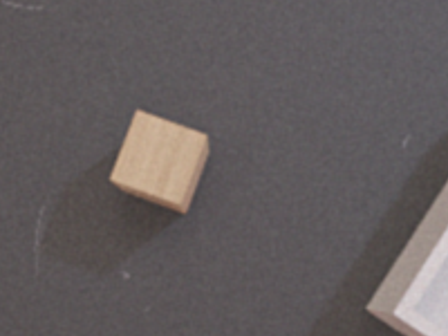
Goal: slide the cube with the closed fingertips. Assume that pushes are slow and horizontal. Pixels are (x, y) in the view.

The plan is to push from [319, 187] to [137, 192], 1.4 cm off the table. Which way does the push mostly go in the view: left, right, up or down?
left

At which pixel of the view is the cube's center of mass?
[162, 164]

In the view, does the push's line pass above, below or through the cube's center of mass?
Below it

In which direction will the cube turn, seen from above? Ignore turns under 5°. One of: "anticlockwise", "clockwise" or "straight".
clockwise
